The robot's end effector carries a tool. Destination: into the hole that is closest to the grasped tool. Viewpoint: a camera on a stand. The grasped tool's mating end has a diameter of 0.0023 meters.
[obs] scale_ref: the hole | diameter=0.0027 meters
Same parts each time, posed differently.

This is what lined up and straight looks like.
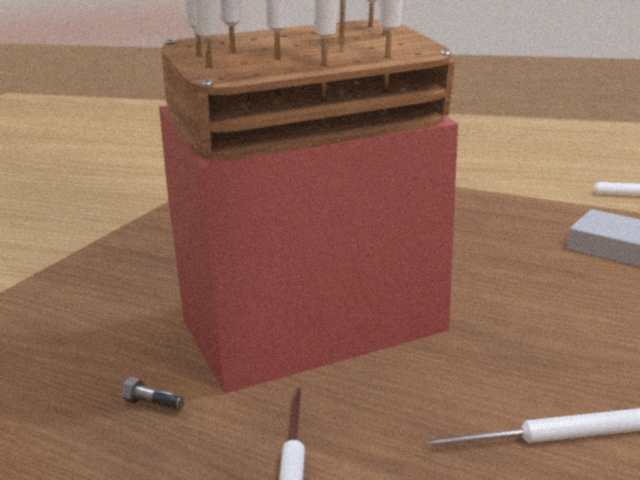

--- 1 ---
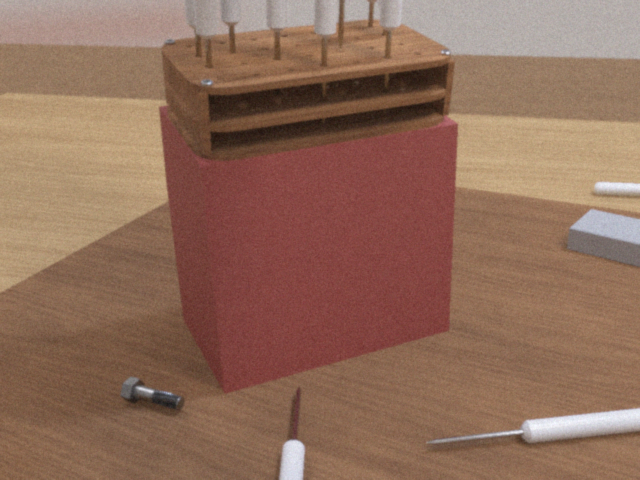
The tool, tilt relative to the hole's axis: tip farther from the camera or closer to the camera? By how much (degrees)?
0°
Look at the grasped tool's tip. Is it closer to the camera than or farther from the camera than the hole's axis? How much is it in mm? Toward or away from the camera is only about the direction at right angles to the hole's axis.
1.1 mm farther
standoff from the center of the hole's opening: 0.7 mm

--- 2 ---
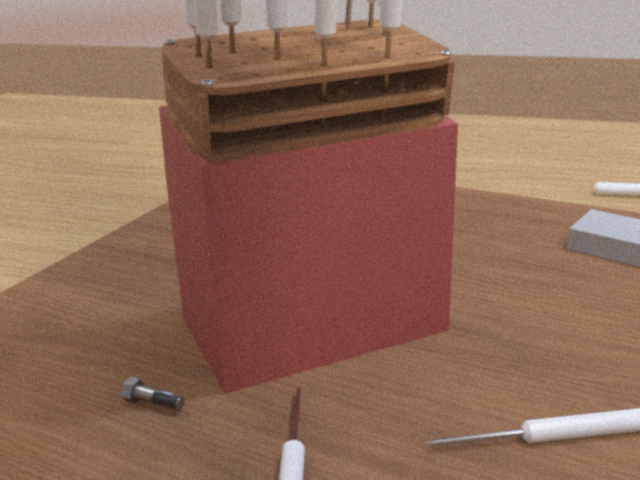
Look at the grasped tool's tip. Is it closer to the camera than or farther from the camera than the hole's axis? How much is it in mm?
1.2 mm closer
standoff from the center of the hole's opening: 8.7 mm

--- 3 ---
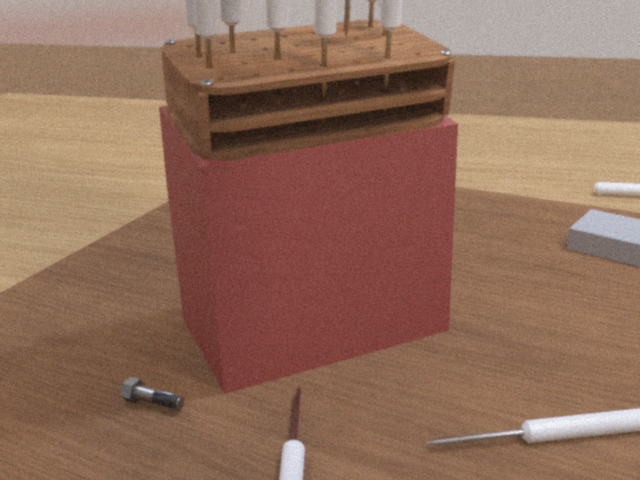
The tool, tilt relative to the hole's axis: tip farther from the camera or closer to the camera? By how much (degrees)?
2° farther
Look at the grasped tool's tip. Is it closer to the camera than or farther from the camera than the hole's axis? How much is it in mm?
2.8 mm closer
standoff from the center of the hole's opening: 6.9 mm

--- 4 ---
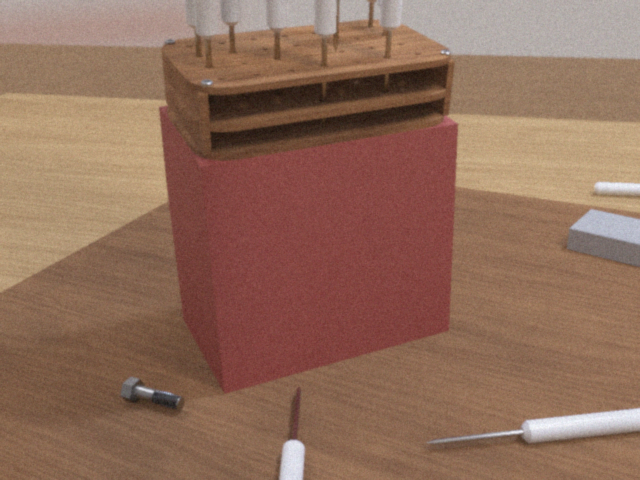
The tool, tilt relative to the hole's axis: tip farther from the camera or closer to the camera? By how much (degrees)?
0°
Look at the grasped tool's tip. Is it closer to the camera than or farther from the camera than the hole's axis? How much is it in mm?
2.2 mm closer
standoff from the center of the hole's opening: 0.2 mm

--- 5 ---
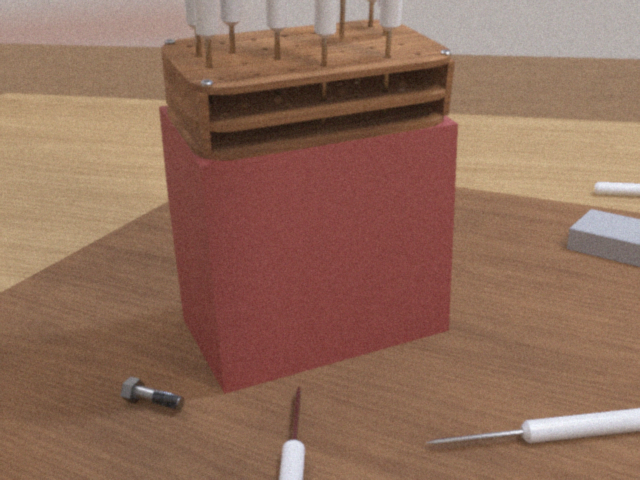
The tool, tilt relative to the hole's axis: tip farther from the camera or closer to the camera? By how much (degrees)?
0°
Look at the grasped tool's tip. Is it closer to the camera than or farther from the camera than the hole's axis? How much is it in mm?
0.1 mm closer
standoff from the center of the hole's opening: 3.7 mm
